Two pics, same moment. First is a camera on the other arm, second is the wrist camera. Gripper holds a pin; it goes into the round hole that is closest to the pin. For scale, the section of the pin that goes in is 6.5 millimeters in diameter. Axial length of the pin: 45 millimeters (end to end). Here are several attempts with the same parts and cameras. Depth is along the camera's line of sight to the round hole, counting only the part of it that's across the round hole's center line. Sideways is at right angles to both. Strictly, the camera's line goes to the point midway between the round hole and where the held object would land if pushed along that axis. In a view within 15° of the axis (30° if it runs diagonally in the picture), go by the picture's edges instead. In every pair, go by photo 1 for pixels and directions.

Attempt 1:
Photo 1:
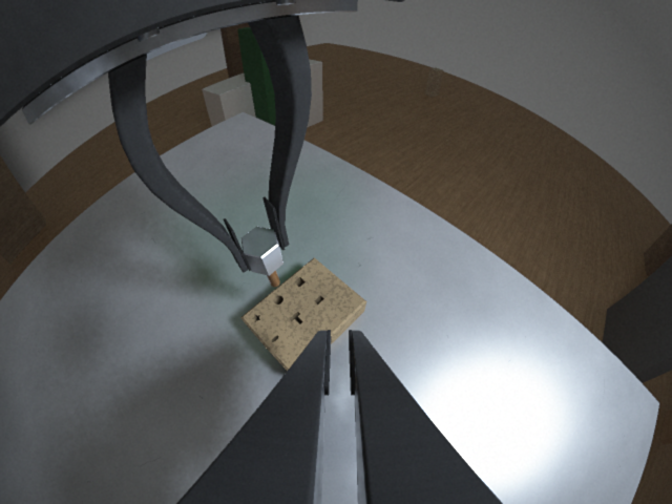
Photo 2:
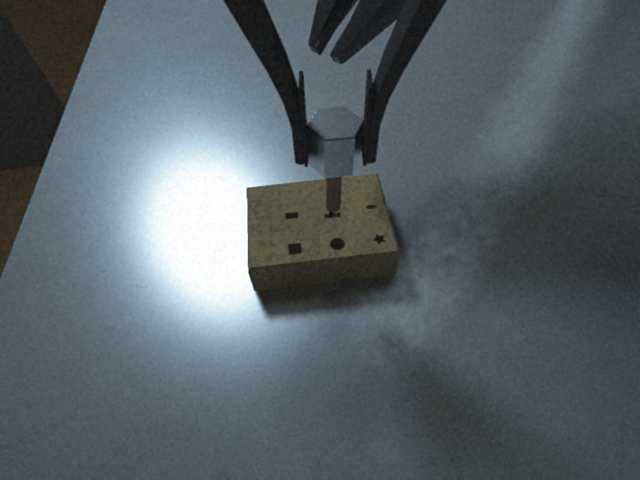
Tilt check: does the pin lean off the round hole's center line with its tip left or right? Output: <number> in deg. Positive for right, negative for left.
+1

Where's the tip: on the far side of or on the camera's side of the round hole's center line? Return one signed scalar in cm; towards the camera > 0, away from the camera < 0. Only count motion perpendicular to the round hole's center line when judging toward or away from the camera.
+0.1

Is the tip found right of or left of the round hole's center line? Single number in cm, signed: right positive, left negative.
+0.2

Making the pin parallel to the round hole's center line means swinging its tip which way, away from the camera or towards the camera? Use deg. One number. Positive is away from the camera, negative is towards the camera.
-2

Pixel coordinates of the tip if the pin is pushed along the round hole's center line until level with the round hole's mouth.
(281, 300)

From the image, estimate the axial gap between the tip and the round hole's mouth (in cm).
2.7 cm

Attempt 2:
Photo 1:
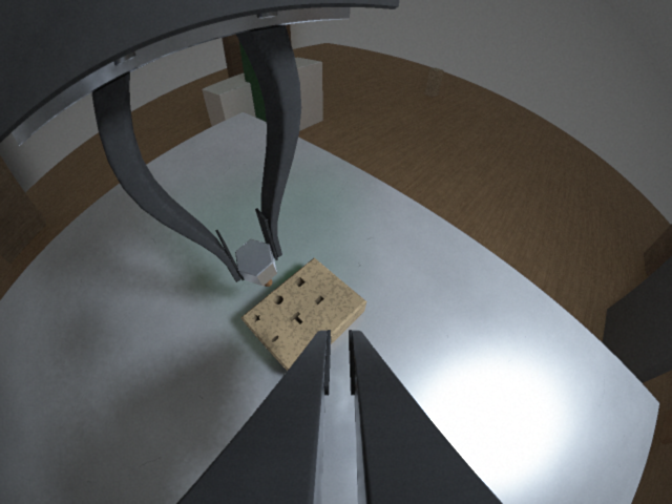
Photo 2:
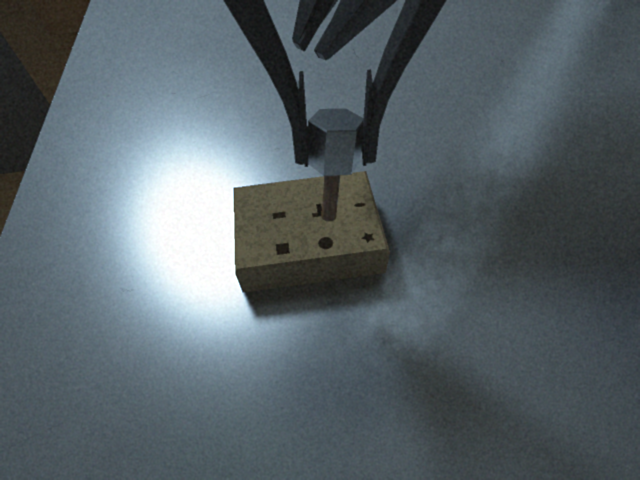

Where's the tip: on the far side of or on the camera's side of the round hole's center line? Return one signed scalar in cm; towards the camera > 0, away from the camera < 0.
-0.3

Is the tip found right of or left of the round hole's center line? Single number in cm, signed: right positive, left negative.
-0.2

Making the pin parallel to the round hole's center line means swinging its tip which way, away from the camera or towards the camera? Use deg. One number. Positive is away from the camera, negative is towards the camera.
-13

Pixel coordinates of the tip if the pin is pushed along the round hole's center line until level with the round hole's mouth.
(274, 298)

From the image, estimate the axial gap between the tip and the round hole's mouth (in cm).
2.4 cm

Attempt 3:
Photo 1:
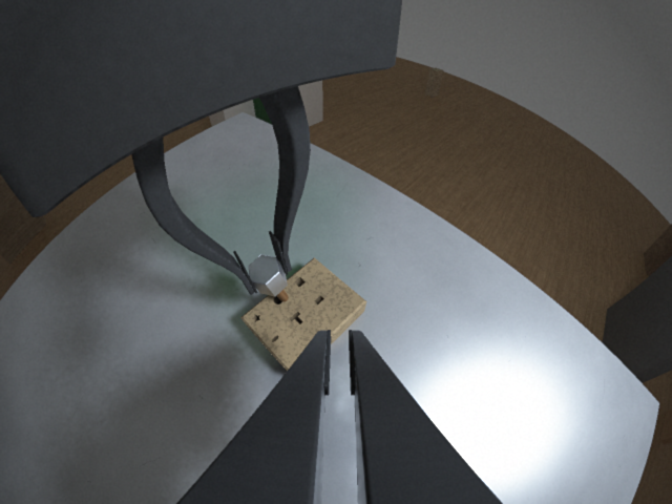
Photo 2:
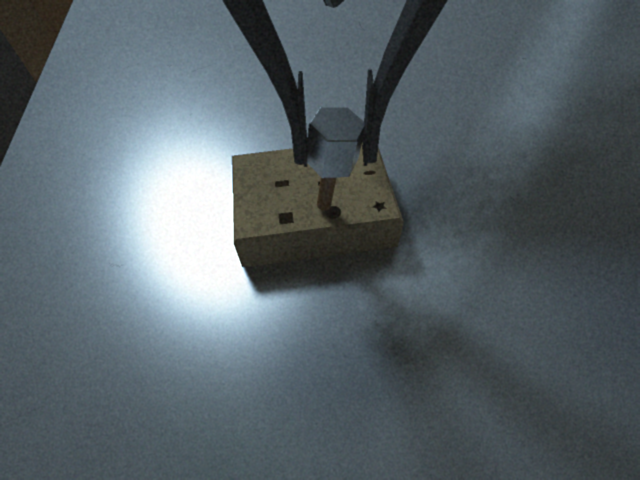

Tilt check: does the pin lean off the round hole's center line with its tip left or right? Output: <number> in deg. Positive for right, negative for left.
+8

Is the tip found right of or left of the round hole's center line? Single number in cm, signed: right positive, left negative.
+0.4

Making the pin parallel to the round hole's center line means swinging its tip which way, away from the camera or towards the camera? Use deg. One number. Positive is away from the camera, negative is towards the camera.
-1

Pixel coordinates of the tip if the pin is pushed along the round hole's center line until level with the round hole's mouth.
(284, 299)

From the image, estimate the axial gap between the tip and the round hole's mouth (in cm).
0.2 cm
